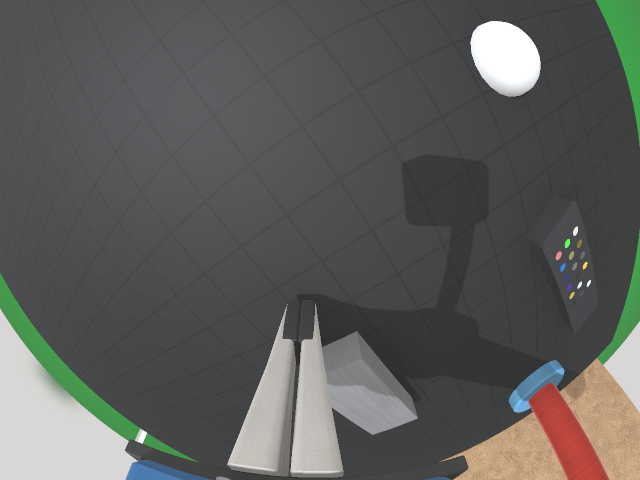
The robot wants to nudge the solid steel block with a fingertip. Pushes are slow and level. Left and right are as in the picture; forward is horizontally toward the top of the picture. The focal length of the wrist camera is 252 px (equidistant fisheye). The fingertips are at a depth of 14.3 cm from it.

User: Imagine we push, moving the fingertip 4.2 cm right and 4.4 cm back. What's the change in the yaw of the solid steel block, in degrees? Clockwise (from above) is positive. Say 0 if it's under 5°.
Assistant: 12
